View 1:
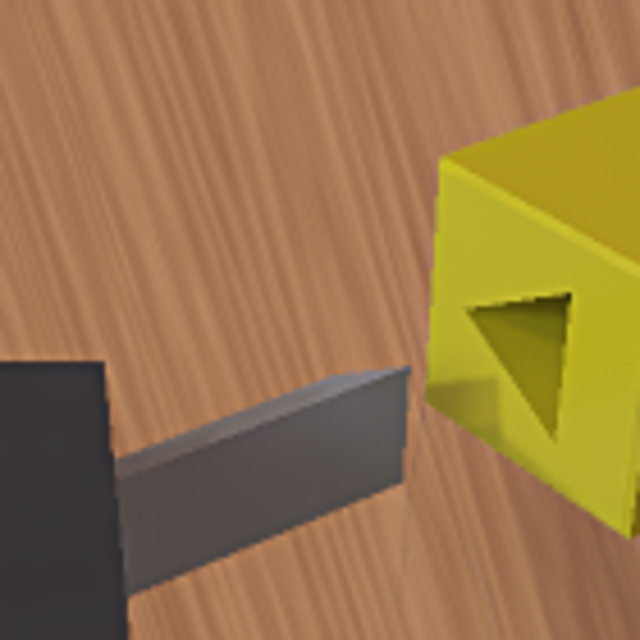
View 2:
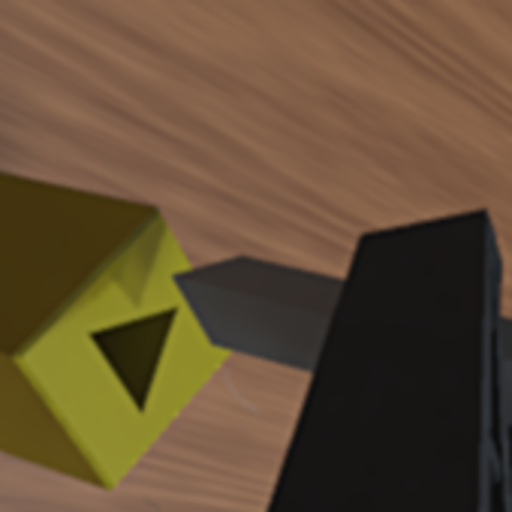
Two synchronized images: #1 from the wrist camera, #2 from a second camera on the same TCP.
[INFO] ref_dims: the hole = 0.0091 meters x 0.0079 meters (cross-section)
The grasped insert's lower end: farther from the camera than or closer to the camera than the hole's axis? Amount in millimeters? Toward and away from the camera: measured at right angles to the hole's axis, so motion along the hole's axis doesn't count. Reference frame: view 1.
Farther, 5.9 mm

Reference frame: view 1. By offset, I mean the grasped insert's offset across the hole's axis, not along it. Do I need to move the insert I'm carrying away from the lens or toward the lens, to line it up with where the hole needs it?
I need to move it toward the lens.
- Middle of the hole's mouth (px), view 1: [529, 349]
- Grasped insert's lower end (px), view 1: [382, 408]
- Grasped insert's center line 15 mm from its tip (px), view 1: [153, 499]
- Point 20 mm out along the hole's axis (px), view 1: [223, 474]
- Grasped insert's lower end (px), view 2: [208, 291]
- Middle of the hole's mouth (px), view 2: [137, 351]
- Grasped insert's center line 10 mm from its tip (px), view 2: [306, 317]
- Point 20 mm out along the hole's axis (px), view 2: [329, 407]
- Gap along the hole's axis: 6.1 mm
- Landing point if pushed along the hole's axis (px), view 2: [152, 277]
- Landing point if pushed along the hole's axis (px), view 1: [467, 373]
